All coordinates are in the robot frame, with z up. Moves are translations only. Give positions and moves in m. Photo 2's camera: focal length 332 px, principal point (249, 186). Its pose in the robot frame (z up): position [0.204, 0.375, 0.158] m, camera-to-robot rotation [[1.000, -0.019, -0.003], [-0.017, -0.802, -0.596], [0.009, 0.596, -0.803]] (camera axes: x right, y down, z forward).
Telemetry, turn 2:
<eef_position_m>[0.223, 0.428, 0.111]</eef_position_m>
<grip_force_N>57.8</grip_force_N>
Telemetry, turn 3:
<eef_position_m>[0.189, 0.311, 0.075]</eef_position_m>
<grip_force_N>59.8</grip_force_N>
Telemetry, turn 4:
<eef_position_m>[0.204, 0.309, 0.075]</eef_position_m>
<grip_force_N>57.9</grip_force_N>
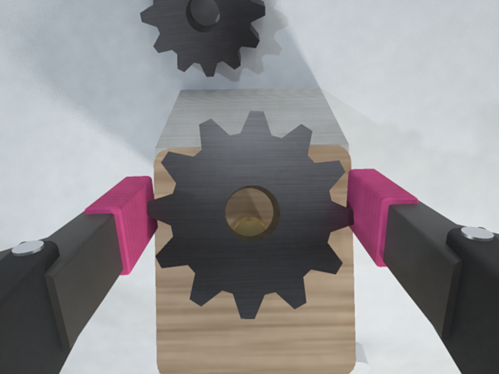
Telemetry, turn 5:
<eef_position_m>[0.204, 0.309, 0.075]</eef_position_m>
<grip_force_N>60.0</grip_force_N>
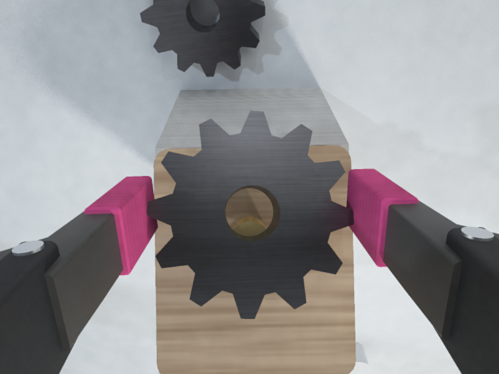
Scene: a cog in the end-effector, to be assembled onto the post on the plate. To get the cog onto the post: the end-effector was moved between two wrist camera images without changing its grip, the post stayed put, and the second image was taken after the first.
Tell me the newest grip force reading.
60.0 N
